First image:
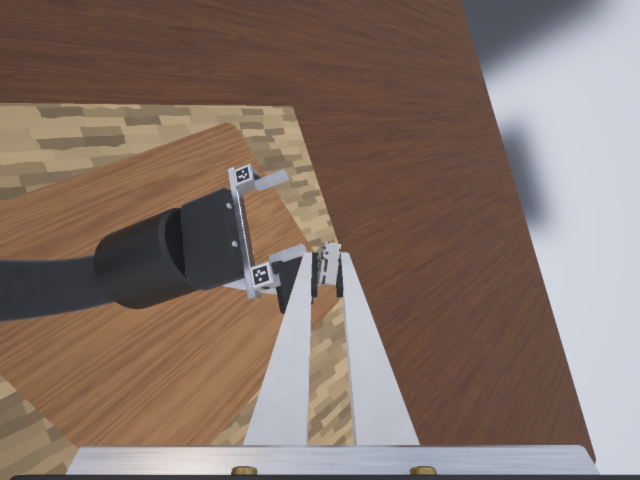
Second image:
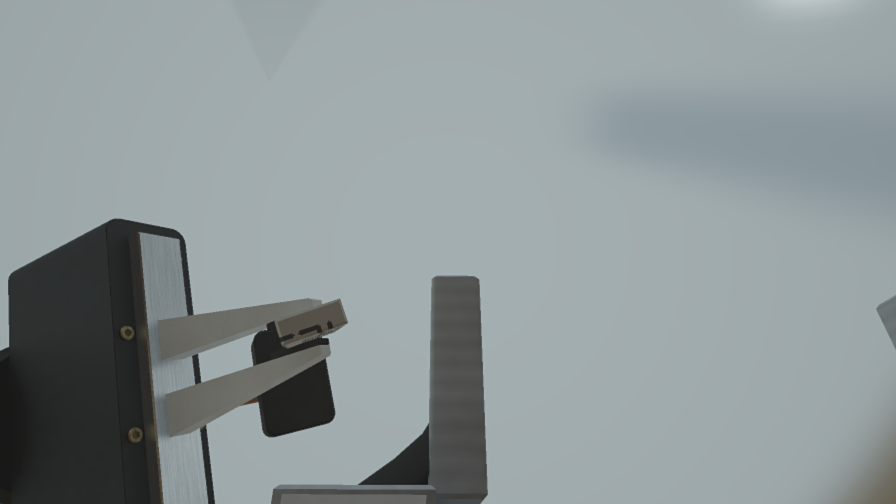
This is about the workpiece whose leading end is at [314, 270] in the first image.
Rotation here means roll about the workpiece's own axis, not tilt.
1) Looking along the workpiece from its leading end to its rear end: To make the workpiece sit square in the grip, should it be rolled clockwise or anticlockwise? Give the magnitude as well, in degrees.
Clockwise, 8°

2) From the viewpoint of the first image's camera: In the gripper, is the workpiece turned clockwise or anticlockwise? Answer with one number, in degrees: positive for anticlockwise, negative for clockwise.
-8

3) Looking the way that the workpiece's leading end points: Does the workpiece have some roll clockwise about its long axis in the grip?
Yes

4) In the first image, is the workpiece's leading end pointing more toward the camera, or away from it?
Away
